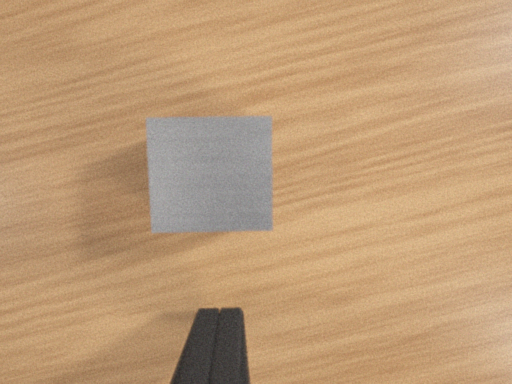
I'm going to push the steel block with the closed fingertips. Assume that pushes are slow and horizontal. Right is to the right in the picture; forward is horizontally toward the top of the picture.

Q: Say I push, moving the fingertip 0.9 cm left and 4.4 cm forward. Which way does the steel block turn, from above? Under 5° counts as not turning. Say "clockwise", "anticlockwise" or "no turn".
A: clockwise

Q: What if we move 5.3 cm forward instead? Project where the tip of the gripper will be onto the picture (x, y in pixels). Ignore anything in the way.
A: [218, 145]
